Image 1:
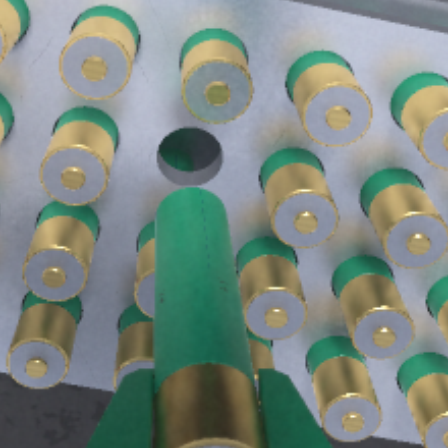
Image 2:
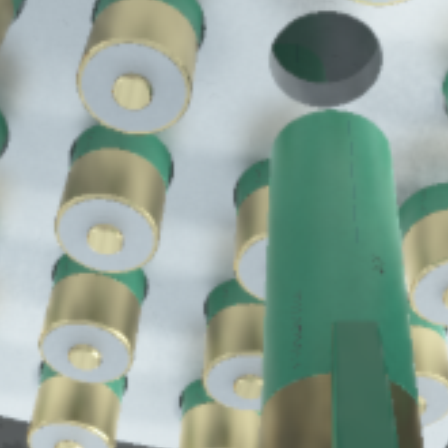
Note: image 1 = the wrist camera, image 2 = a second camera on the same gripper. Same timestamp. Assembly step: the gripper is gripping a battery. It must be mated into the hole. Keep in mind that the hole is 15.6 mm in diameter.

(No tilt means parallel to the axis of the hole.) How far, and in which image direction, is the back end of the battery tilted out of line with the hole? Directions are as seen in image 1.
2° to the right

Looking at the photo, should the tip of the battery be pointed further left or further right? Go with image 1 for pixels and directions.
It should be pointed further right.

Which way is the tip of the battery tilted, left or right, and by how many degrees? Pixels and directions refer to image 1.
Left, 2 degrees
